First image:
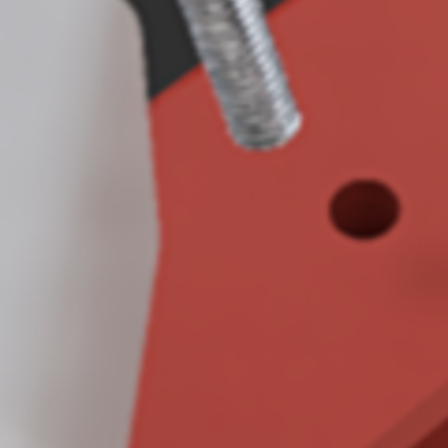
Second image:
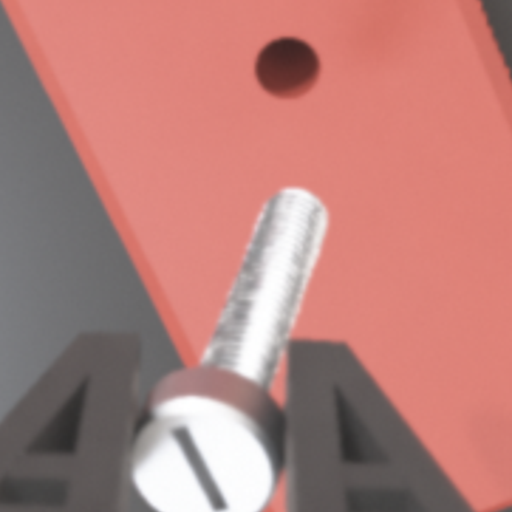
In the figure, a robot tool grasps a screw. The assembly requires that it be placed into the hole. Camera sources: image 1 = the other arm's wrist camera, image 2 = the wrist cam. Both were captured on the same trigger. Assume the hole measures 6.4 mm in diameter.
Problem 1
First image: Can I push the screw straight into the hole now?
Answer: Not yet. Swing the screw's tail end 9 deg right and 10 deg toward the camera, pivoting on its tip. Move the screw 8 mm right and 2 mm away from the camera. Then slide it straight in.
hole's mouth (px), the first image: (364, 209)
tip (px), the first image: (265, 126)
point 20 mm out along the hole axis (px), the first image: (353, 83)
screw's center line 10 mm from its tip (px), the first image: (235, 43)
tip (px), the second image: (296, 216)
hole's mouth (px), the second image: (287, 68)
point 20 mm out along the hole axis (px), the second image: (291, 140)
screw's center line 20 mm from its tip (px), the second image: (250, 336)
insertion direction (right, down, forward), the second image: [-0.03, -0.34, 0.94]
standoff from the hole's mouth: 18 mm
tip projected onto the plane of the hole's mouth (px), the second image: (291, 143)
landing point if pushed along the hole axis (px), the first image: (280, 239)
